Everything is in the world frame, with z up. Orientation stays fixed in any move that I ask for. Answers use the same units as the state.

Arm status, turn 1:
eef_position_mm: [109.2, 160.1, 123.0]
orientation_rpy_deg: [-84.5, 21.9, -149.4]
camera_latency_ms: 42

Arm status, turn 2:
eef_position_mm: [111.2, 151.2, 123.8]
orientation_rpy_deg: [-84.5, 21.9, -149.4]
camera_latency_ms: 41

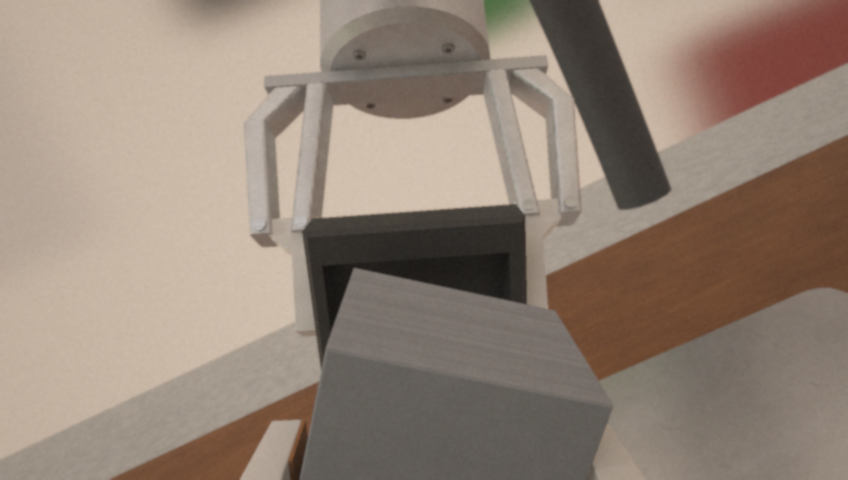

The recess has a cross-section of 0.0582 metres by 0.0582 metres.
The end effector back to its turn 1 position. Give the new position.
[109.2, 160.1, 123.0]
